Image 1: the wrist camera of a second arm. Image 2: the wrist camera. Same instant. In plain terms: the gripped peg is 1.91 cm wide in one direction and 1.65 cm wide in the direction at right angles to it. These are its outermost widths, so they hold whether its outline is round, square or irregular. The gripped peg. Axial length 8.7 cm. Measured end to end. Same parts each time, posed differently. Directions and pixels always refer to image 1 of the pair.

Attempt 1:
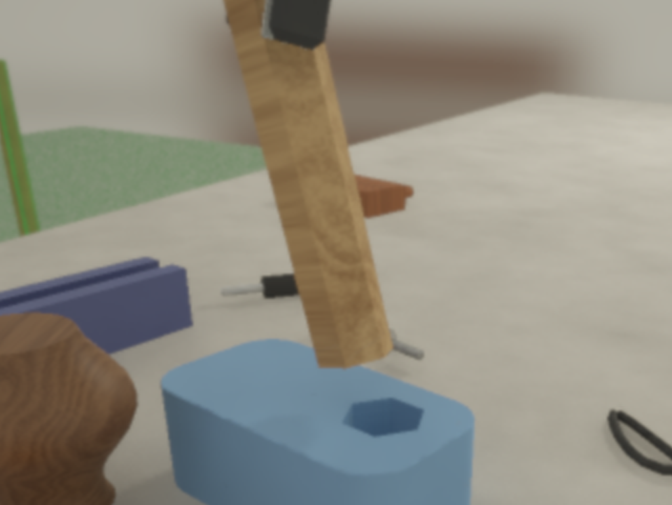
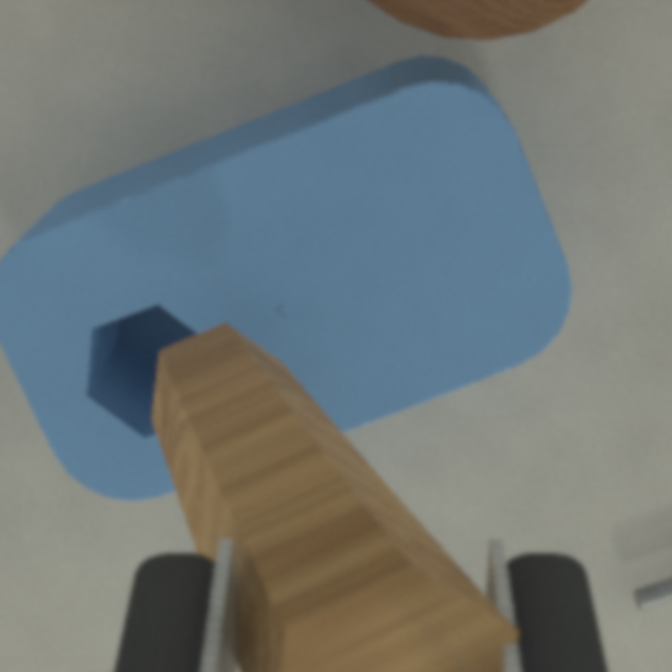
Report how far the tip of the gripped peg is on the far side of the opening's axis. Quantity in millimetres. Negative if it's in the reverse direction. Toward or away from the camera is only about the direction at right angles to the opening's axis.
9.0
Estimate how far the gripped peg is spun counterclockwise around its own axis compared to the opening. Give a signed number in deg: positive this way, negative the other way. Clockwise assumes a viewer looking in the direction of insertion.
-1
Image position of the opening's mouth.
(383, 416)

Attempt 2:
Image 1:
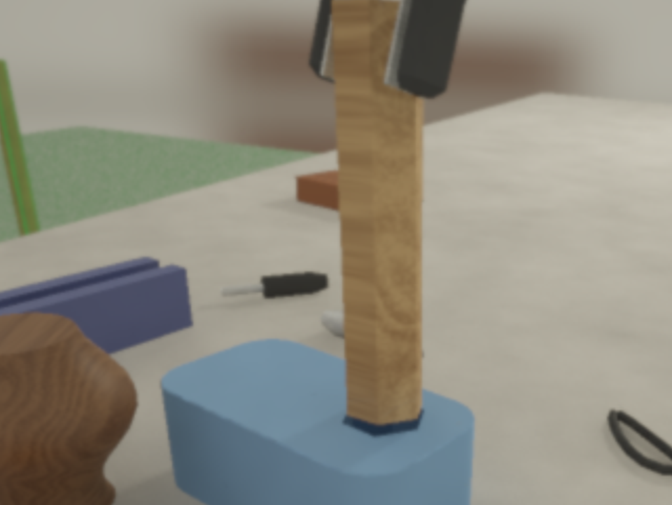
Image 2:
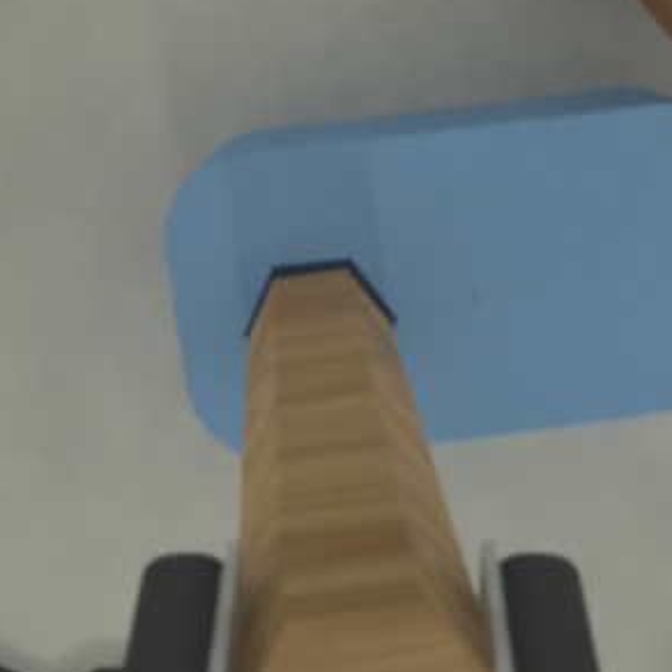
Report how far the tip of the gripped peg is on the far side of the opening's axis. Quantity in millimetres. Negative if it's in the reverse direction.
0.2
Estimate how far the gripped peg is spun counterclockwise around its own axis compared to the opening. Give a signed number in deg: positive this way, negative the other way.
1
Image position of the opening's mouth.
(383, 416)

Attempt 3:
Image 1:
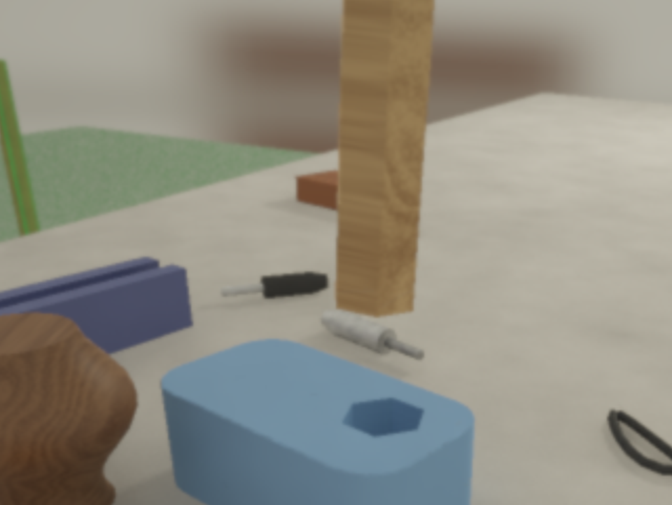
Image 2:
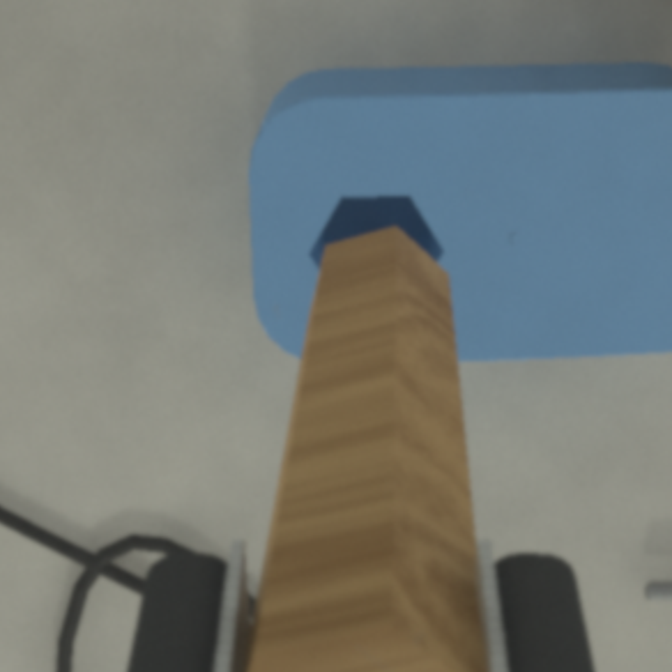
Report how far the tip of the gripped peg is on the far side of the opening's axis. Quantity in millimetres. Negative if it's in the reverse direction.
-2.4
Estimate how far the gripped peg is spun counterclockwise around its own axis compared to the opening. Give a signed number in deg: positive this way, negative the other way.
16
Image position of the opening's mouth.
(383, 416)

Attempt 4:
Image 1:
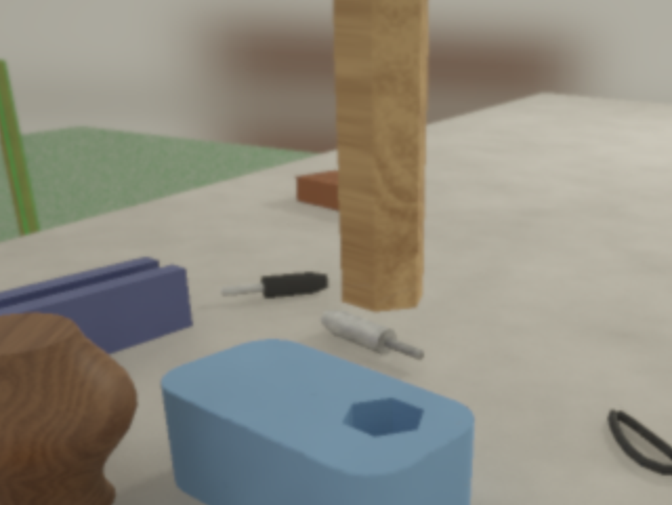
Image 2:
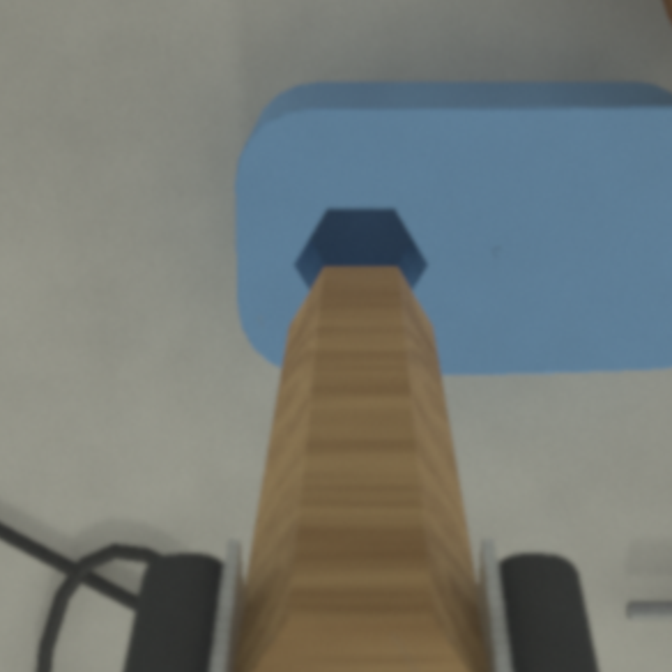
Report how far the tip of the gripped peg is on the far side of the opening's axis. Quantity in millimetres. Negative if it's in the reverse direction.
0.0
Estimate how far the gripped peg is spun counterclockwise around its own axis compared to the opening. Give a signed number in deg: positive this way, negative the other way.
0
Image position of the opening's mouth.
(383, 416)

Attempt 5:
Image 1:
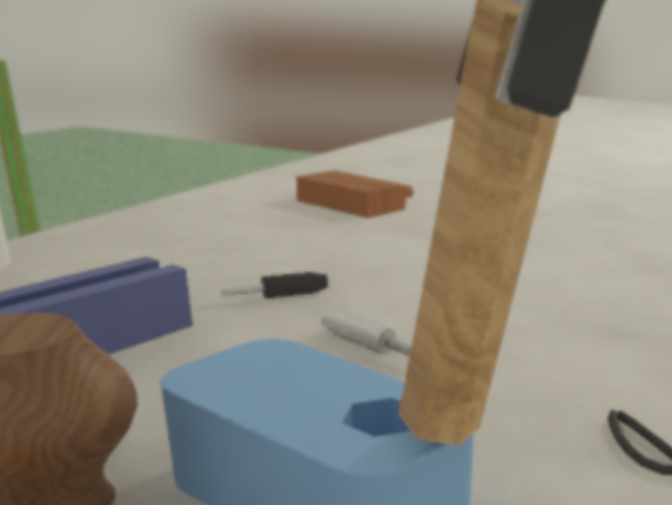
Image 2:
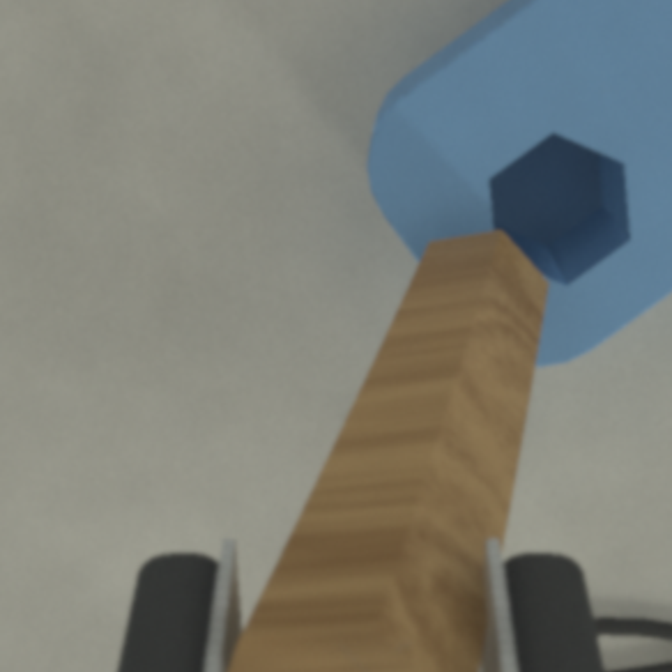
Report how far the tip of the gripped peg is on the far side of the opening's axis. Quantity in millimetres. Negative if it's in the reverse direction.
-8.0
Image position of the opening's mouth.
(383, 416)

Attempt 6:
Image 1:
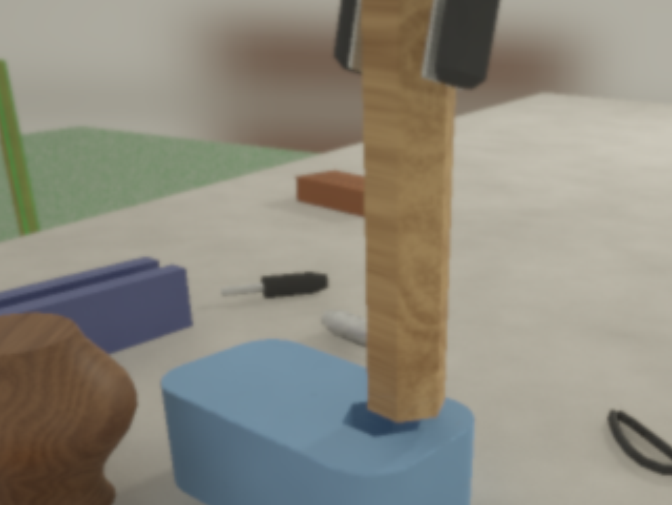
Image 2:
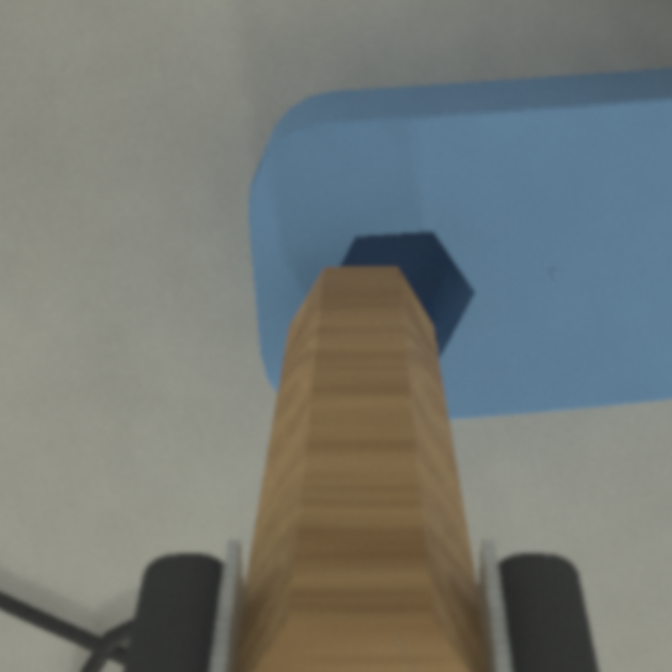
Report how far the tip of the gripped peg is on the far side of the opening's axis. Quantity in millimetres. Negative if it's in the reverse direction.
-1.6
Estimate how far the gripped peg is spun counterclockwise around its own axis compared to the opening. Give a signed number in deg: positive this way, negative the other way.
-4
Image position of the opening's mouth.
(383, 416)
